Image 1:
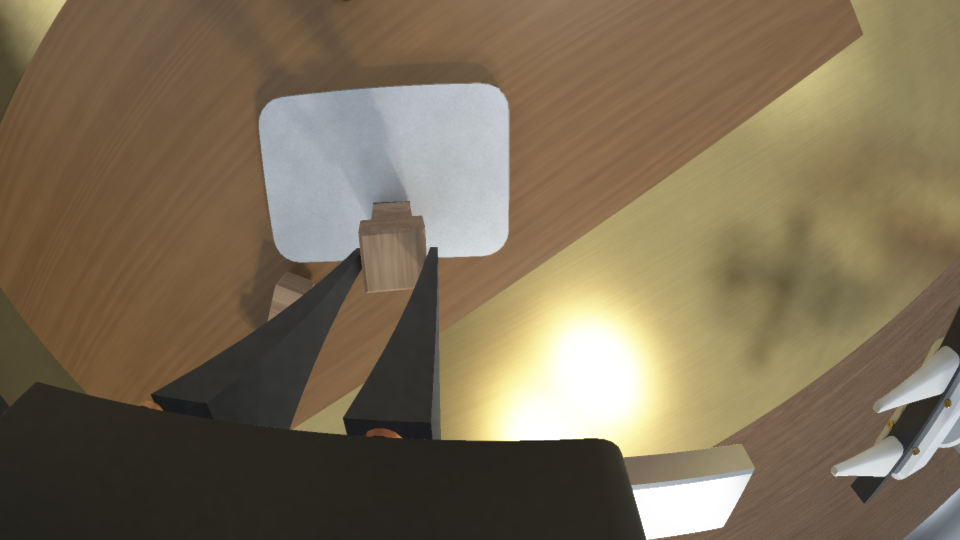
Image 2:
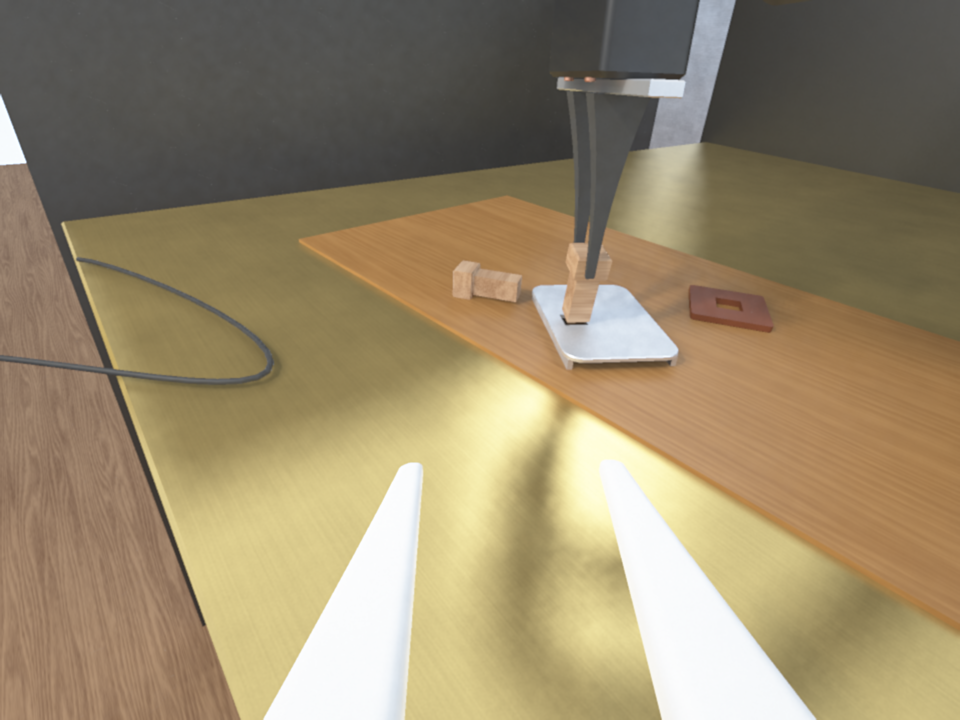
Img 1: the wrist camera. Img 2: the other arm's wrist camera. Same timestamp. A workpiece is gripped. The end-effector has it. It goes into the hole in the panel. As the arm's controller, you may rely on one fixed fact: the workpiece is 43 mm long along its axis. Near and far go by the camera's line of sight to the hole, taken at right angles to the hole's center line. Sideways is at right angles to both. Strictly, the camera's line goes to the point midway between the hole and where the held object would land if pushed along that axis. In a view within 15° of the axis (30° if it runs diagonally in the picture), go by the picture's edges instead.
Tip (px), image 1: [392, 220]
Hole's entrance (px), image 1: [392, 219]
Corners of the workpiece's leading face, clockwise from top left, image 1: [373, 204], [409, 201], [411, 235], [376, 238]
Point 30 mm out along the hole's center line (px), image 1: [381, 247]
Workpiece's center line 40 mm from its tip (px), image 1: [394, 257]
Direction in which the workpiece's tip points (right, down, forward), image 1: [-0.19, -0.38, 0.91]
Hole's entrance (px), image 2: [573, 319]
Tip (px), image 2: [575, 315]
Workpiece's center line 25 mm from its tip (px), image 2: [583, 279]
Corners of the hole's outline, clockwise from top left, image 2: [559, 314], [581, 313], [588, 324], [565, 325]
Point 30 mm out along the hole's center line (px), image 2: [581, 273]
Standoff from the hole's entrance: 0.29 cm
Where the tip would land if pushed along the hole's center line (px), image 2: [574, 319]
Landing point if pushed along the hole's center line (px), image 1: [393, 217]
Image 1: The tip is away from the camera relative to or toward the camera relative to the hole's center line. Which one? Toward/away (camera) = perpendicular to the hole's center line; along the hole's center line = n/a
Toward
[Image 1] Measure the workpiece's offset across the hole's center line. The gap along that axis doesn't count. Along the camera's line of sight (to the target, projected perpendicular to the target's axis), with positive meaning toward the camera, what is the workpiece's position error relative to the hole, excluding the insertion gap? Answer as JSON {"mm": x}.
{"mm": 0.8}
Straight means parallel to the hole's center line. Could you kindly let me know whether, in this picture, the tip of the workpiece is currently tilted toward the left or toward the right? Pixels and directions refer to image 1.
The tip is tilted toward the left.
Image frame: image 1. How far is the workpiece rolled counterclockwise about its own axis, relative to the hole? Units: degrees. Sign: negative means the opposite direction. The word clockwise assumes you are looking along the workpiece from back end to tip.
0.0
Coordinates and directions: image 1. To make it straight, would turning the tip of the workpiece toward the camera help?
Yes
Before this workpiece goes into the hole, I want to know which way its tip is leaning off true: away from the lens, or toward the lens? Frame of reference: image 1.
Away from the lens
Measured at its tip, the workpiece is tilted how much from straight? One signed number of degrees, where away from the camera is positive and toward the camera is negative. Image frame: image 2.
+7.2°
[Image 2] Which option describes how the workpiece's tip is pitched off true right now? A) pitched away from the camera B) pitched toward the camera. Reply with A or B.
A
